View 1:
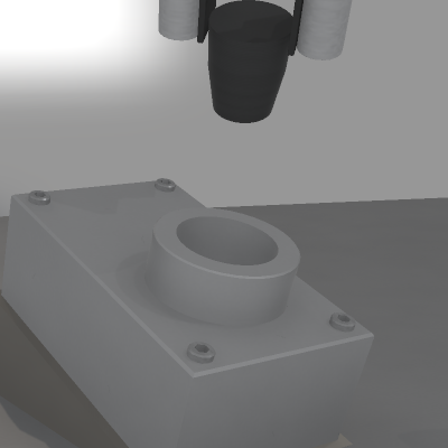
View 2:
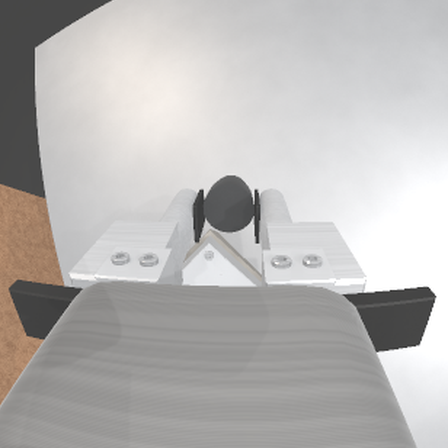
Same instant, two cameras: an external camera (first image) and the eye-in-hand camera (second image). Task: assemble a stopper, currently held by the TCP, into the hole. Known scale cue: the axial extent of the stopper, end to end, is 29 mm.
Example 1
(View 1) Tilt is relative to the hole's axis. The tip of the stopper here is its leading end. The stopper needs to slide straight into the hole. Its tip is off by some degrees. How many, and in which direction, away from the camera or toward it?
16 degrees, away from the camera.
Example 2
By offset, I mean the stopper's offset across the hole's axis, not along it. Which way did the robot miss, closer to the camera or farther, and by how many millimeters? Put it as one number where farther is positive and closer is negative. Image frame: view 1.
+90 mm
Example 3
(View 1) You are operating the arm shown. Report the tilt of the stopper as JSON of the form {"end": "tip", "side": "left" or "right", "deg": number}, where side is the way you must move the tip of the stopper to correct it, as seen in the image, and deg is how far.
{"end": "tip", "side": "left", "deg": 6}
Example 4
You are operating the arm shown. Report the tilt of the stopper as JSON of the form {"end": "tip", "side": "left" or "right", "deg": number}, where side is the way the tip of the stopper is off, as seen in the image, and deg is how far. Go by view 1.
{"end": "tip", "side": "right", "deg": 6}
